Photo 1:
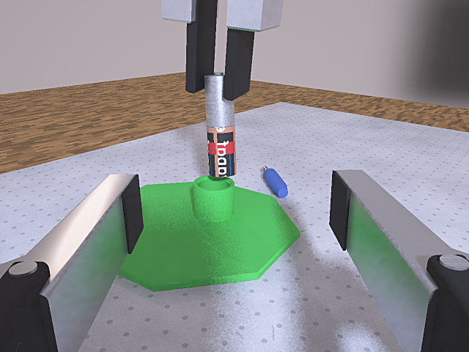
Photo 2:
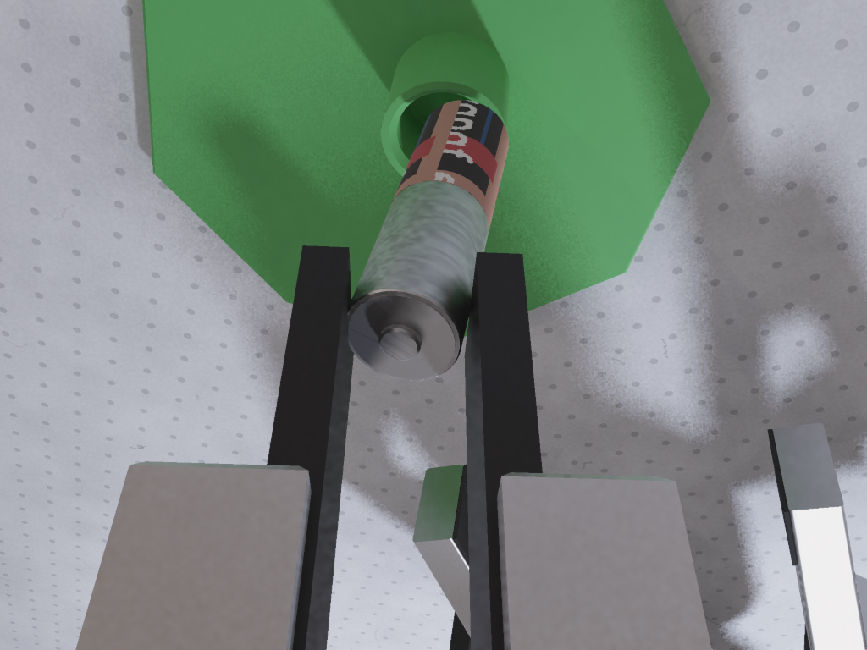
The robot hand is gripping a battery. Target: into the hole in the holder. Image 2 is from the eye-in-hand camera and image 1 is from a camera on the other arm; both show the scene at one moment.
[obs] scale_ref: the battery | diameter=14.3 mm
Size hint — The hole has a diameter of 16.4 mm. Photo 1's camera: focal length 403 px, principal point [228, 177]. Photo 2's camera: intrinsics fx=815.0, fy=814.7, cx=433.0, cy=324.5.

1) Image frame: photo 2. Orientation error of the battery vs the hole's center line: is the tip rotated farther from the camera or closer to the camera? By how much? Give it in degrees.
Farther, 4°

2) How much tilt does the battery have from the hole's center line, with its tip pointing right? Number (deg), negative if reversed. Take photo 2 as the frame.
6

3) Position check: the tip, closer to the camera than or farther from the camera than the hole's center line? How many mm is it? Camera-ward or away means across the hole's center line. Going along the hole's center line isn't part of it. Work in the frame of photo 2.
Closer, 3.2 mm

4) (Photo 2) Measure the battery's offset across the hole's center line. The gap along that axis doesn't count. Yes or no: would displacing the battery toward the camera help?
No
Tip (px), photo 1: [222, 174]
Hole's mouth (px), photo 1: [213, 182]
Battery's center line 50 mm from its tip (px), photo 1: [218, 75]
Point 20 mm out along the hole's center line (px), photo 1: [213, 145]
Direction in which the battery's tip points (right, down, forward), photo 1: [0.04, 0.96, 0.26]
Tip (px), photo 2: [465, 140]
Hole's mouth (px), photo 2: [443, 139]
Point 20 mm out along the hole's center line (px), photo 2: [433, 210]
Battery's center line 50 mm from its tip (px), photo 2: [401, 338]
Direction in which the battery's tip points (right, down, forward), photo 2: [0.18, -0.64, 0.75]
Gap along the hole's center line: 4.4 mm
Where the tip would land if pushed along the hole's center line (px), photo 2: [467, 125]
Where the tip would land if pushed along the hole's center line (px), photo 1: [222, 181]

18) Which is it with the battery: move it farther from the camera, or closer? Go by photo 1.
Move it closer to the camera, 1.1 mm.

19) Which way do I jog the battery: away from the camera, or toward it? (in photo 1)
toward

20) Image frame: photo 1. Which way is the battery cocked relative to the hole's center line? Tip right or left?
Right

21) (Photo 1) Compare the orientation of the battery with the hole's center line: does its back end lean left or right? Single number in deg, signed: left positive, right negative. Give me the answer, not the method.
3
